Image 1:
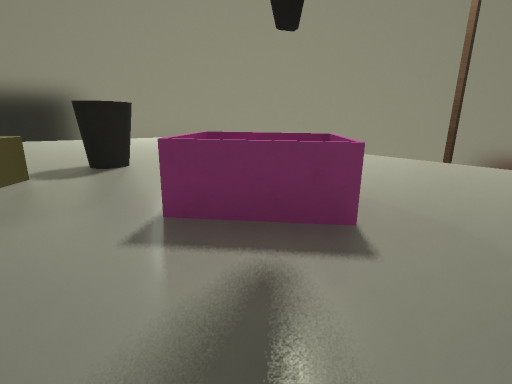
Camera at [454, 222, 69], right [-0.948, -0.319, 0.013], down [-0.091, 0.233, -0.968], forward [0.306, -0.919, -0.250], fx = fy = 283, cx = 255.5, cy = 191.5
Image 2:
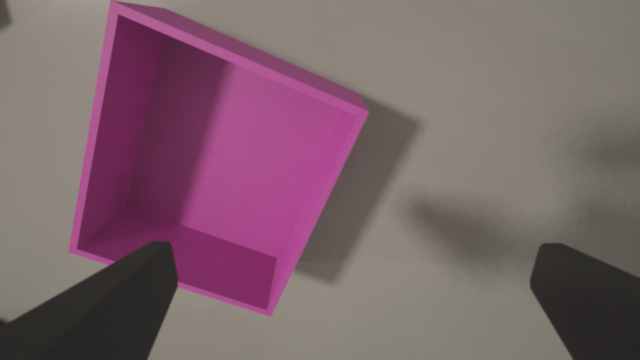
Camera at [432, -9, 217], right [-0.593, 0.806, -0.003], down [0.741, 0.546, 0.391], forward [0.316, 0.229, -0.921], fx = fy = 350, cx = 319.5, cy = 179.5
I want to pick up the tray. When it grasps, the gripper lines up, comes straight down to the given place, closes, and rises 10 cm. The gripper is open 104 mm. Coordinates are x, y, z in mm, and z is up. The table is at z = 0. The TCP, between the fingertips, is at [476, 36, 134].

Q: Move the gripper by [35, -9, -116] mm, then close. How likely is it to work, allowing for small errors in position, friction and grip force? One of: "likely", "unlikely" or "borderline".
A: likely

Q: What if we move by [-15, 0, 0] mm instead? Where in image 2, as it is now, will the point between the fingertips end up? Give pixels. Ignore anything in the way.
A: [387, 227]

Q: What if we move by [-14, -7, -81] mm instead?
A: [347, 134]
